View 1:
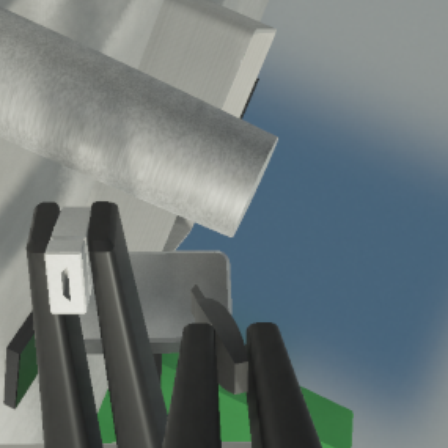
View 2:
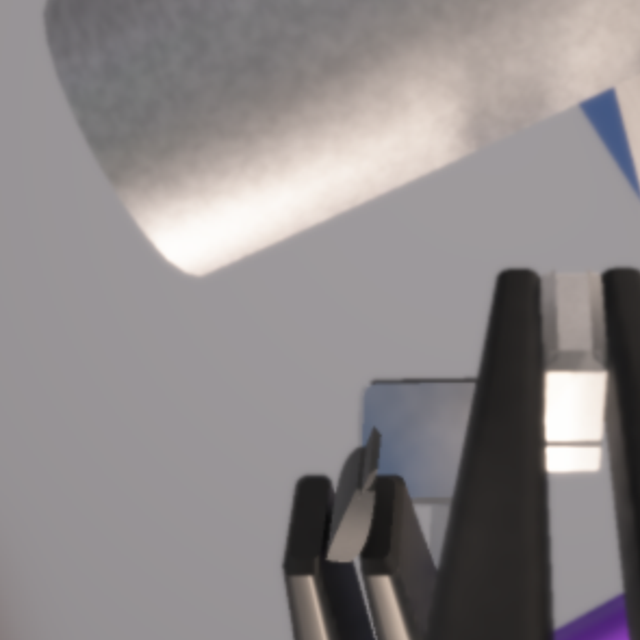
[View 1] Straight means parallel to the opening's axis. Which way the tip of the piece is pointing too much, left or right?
It points too much to the left.
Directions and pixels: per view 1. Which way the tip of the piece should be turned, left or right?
It should be turned to the right.
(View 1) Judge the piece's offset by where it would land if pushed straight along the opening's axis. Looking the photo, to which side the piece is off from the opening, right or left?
Right
